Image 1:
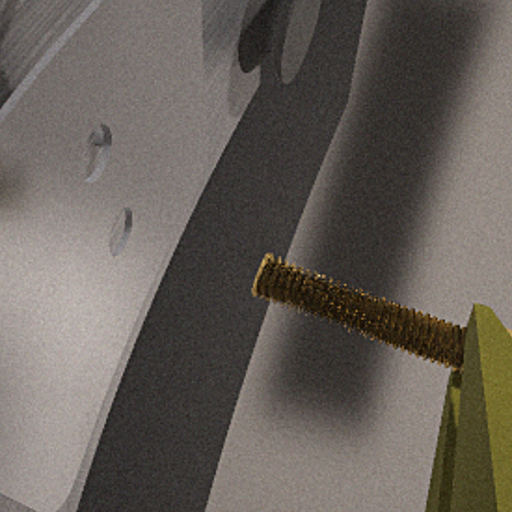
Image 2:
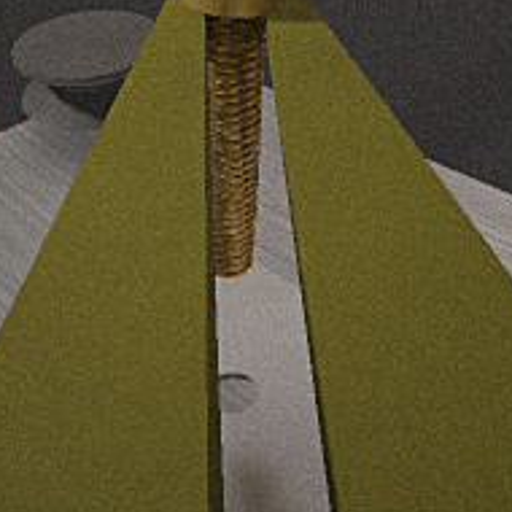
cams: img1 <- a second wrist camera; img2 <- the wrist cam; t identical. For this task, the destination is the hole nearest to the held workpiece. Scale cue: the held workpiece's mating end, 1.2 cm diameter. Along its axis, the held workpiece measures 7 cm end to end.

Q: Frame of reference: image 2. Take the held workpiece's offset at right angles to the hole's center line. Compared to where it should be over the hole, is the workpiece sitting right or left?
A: right
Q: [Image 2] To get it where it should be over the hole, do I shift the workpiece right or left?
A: left
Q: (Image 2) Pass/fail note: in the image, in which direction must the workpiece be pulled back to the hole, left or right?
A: Left
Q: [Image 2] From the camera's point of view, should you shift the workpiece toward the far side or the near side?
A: The near side
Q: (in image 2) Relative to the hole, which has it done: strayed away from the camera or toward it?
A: away
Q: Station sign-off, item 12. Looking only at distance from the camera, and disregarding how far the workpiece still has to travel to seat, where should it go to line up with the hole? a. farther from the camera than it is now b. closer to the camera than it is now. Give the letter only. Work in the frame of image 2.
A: b
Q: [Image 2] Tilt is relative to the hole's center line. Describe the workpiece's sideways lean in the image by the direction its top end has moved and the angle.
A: Right, 6°
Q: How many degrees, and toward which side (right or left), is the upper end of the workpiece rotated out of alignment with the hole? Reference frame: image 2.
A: 6° to the right
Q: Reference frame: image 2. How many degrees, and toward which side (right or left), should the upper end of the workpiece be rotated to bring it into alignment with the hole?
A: 6° to the left
